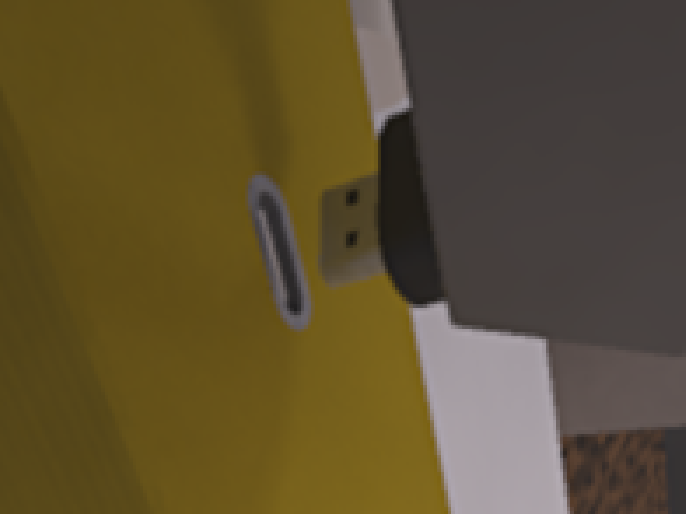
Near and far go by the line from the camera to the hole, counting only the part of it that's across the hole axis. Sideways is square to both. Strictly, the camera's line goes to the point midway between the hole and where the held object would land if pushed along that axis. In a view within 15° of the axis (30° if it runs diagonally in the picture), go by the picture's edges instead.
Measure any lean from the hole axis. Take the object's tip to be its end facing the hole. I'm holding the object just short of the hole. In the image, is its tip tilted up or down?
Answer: Down
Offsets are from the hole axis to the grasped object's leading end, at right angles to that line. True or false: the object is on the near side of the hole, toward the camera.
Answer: False
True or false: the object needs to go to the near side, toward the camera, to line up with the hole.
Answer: True
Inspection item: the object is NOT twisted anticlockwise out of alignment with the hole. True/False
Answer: True
